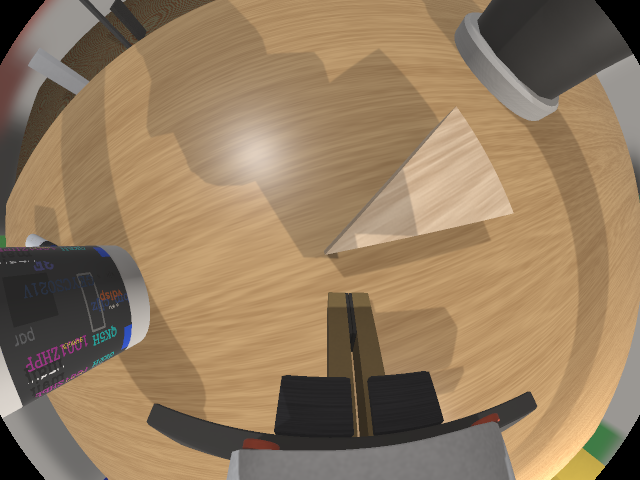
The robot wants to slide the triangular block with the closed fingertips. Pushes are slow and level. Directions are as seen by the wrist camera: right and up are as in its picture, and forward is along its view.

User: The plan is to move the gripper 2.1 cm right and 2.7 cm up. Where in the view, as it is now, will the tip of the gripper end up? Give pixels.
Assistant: [405, 227]

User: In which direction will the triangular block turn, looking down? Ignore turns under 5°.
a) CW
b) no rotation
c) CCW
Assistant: a
